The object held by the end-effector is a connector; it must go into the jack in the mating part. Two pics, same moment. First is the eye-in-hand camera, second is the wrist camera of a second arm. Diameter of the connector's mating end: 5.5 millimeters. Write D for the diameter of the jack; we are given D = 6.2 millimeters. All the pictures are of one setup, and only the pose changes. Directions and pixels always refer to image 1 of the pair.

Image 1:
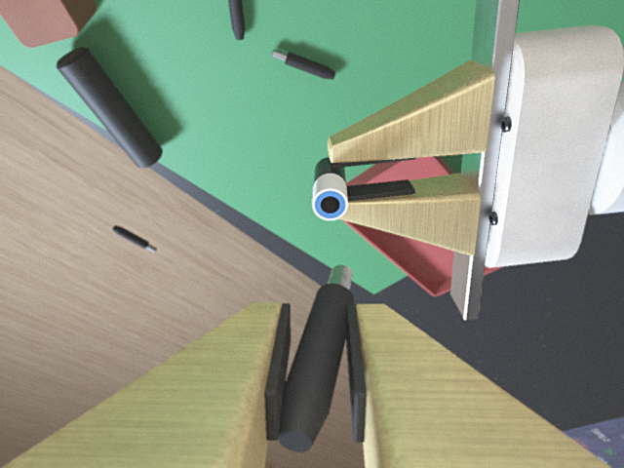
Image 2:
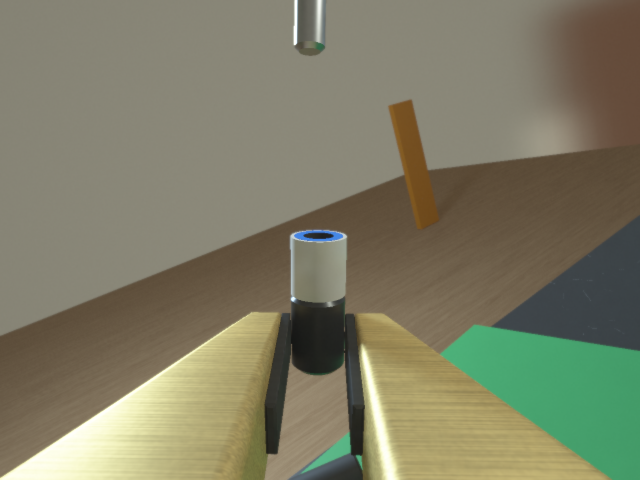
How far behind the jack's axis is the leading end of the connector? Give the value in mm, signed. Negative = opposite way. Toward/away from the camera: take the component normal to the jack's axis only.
1.7

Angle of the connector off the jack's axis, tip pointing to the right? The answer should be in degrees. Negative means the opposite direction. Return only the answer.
11
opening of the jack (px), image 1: (330, 204)
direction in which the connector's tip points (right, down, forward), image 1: [0.22, -0.50, 0.84]
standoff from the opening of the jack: 34.1 mm

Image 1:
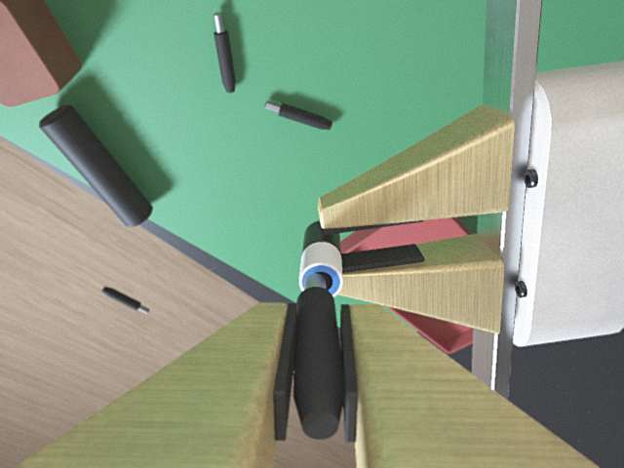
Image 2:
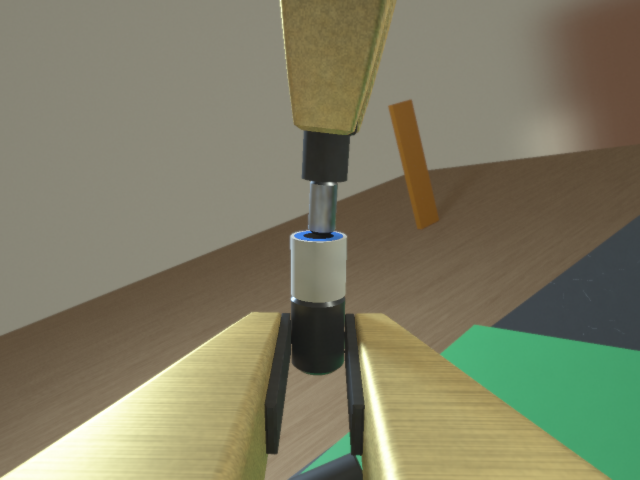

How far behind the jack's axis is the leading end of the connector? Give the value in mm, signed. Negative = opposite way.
-0.3

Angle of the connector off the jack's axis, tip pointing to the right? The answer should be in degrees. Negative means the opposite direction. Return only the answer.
-2

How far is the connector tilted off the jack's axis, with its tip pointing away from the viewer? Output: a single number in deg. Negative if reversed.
3
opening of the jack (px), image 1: (320, 282)
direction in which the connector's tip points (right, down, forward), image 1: [-0.01, -0.37, 0.93]
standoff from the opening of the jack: 0.3 mm

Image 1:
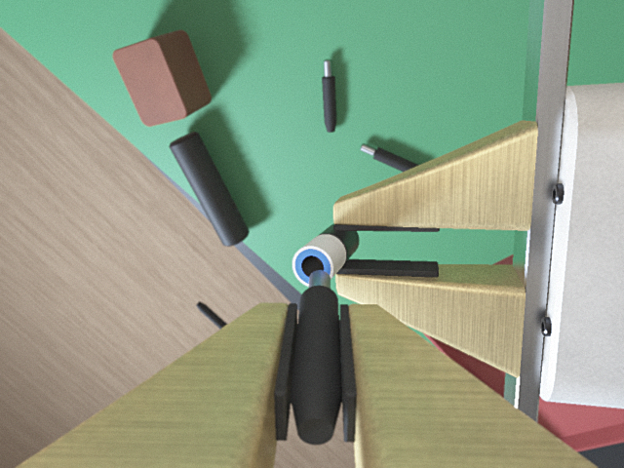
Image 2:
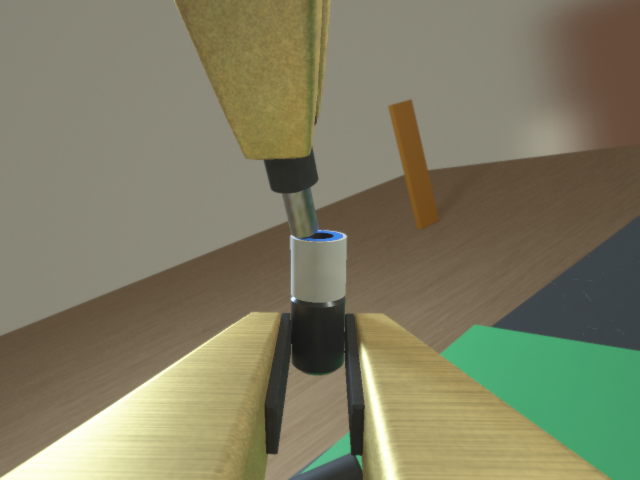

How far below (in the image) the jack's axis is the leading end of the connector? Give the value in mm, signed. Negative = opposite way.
2.4

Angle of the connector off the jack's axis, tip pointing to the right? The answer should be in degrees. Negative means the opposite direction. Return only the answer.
-18

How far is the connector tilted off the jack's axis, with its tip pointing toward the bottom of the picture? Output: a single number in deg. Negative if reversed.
-9
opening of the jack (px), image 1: (312, 267)
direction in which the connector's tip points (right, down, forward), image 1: [0.03, -0.42, 0.91]
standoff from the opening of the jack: 0.8 mm
